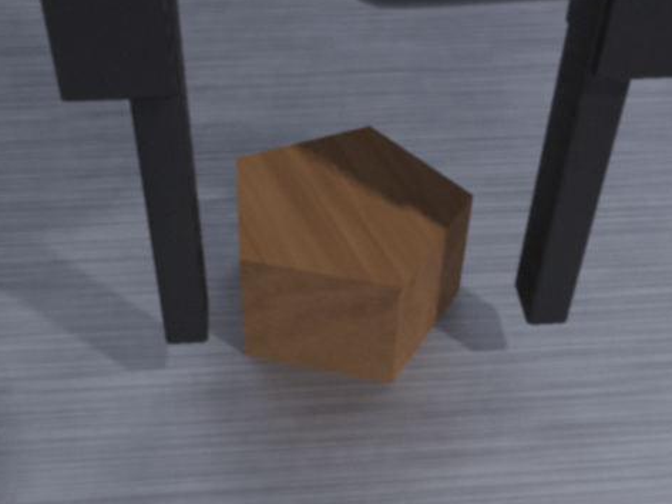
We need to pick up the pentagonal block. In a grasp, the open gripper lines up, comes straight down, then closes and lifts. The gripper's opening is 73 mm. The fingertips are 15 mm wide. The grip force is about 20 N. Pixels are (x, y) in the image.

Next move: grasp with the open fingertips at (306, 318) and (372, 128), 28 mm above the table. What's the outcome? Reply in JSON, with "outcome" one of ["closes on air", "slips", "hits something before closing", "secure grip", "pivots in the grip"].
{"outcome": "secure grip"}
